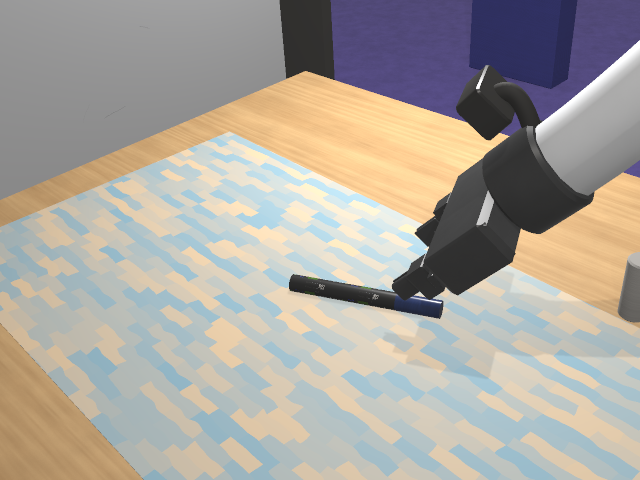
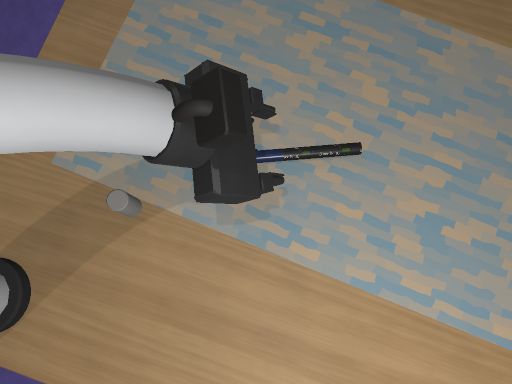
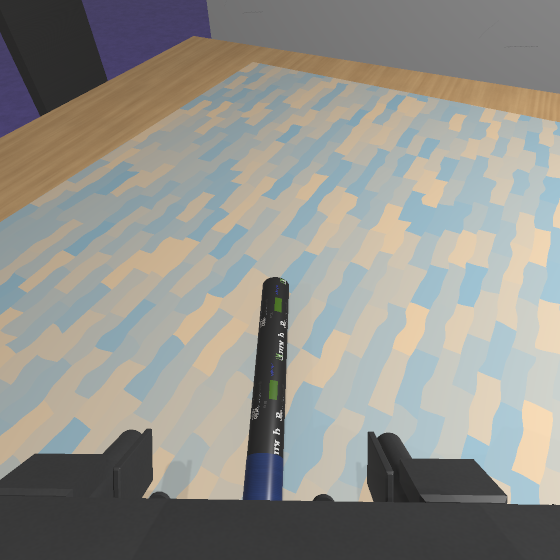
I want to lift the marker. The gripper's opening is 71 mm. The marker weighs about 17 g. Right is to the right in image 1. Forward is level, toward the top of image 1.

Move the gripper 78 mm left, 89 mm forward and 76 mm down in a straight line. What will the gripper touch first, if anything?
The marker
